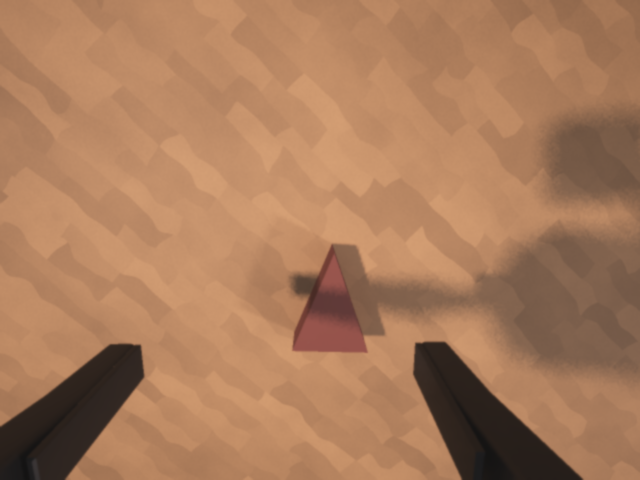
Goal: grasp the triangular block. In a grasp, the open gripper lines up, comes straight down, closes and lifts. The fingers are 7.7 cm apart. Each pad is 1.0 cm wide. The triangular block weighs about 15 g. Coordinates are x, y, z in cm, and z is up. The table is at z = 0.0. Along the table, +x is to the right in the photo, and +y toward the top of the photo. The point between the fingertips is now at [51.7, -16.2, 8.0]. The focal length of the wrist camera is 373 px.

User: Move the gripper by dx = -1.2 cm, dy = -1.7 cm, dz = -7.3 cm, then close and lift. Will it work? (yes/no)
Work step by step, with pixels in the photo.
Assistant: Open fingertips: [189, 312] and [347, 311]
Their height above the table: 0.6 cm
Way in: a finger hits the triangular block at [350, 314].
Answer: no
